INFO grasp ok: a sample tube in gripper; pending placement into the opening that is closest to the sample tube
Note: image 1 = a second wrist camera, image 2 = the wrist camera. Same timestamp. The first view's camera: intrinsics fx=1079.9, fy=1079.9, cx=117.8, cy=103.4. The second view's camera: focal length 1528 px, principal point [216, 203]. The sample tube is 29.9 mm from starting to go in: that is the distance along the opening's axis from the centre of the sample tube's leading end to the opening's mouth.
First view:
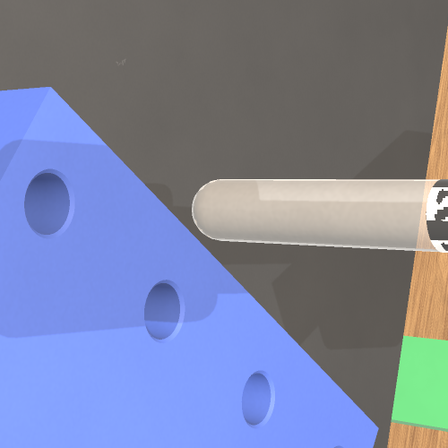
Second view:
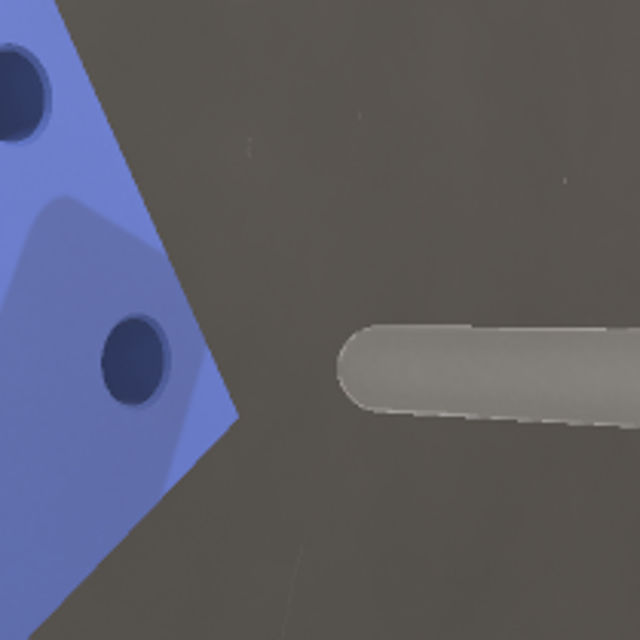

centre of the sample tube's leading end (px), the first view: [199, 209]
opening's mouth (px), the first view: [50, 203]
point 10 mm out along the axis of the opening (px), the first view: [96, 204]
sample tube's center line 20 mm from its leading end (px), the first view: [324, 212]
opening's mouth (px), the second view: [137, 362]
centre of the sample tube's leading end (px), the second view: [347, 367]
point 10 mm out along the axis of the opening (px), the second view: [201, 364]
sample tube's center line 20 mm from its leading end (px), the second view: [523, 373]
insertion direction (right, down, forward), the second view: [-0.73, 0.05, 0.68]
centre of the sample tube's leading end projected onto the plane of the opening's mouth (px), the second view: [136, 360]
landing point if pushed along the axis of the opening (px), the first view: [49, 205]
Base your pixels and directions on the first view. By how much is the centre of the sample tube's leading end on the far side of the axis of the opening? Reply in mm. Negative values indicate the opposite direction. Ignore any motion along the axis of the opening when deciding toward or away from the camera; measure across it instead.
-0.1
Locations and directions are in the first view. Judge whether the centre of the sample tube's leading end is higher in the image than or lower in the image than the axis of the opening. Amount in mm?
0.2 mm lower
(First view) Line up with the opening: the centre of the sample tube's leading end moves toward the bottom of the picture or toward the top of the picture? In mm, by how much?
0.2 mm up
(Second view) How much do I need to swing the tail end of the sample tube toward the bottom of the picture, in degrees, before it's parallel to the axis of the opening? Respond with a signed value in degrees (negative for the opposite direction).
0
